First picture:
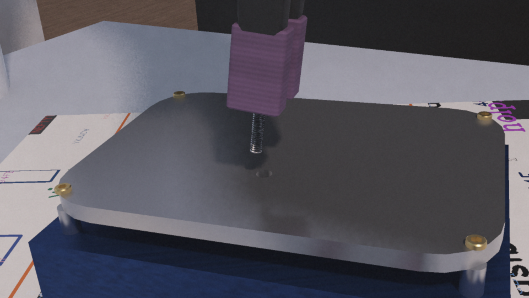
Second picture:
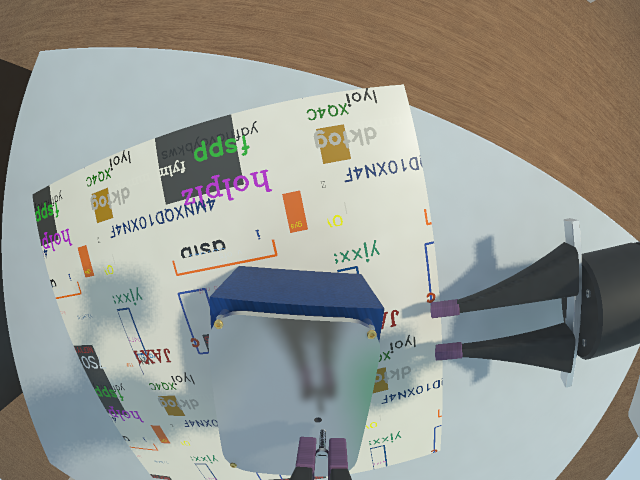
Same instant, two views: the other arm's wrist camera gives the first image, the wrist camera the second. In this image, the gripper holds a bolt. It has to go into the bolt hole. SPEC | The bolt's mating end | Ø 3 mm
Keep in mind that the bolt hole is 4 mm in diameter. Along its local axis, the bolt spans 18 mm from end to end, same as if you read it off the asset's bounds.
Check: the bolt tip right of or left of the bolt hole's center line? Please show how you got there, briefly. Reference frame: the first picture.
Leading end at (255, 150), bolt hole at (264, 173)
Gap along the axis ≈ 7.3 mm
Pushed straight in, it lands at (257, 177)
Its miss has a component of 6.8 px left
Scale that way ≈ 4.0 px/mm
Offset = 6.8 / 4.0 = 1.7 mm
Final answer: Left
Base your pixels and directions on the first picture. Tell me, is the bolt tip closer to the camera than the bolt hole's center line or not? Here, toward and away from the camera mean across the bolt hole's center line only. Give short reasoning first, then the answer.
The first picture: leading end at (255, 150), bolt hole at (264, 173)
The second picture: leading end at (322, 431), bolt hole at (318, 420)
Let g be the gap along the axis, d the offset away from the first picture's camera, and s the offset to the right in the first picture
s ≈ -1.7 mm
In the first picture it looks 5.7 mm out along the axis: 0.89 g + 0.47 d = 5.7
In the second picture it looks 2.1 mm across the axis (right is positive): -0.97 d - 0.25 s = 2.1
Solving: g = 7.3 mm, d = -1.7 mm
Final answer: Yes
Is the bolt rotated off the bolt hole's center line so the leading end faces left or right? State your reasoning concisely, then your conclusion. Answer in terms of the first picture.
Leading end at (255, 150)
10 mm back along its center line: (259, 112)
If it were straight, that would be at (253, 112)
The difference has a component of 6.3 px right
At about 4.22 px/mm, that's 6.3 / 4.22 = 1.5 mm
Its rear end leans asin(1.5 / 10) = 9° that way, so its leading end points left
Final answer: Left
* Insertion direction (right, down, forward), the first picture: [0.06, 0.90, 0.43]
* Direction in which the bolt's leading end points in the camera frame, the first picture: [-0.09, 0.91, 0.40]
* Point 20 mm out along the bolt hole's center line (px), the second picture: (319, 448)
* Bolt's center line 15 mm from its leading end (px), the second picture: (322, 450)
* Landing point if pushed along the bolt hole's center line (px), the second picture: (322, 421)
